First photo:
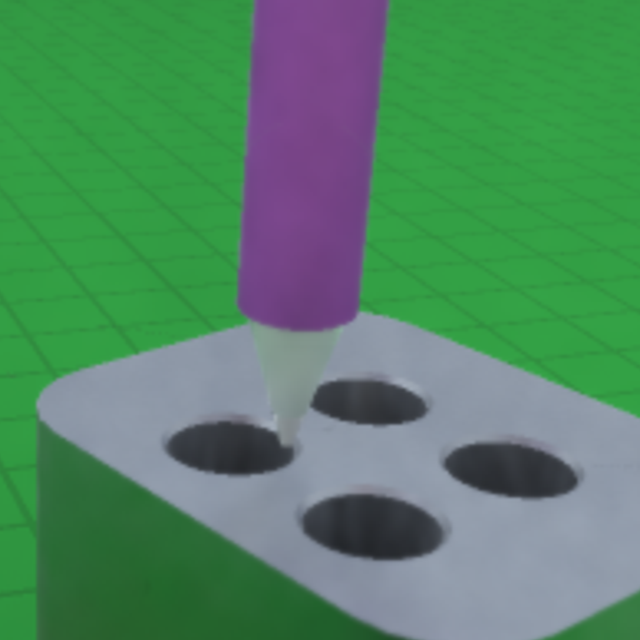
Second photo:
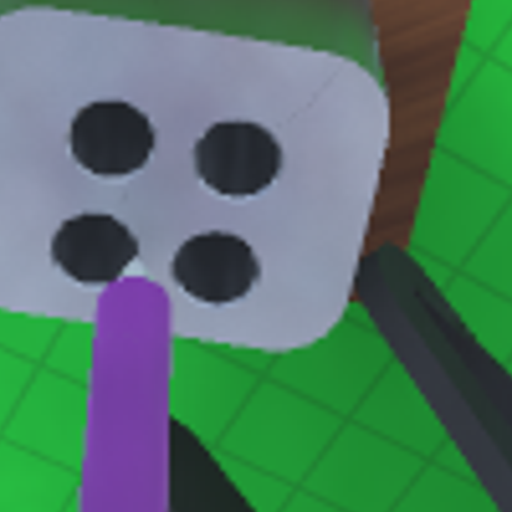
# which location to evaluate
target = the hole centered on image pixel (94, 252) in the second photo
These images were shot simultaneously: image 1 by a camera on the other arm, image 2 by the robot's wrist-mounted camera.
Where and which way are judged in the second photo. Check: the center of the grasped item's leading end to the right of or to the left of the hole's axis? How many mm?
5.7 mm right
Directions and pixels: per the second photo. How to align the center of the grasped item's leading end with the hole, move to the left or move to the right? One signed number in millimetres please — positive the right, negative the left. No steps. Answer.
-5.7
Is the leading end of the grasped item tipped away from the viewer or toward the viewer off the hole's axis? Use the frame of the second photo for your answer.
Toward
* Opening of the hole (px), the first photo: x=231, y=442
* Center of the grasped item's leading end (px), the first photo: x=286, y=443
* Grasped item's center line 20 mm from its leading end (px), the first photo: x=304, y=212
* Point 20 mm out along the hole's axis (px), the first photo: x=244, y=215
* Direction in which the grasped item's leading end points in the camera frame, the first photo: [-0.03, 0.89, 0.46]
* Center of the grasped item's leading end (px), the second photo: x=136, y=259
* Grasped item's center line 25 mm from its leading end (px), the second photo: x=130, y=363
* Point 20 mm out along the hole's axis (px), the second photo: x=80, y=325
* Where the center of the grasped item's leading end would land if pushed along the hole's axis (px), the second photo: x=137, y=252
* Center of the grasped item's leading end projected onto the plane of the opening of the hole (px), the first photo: x=284, y=465
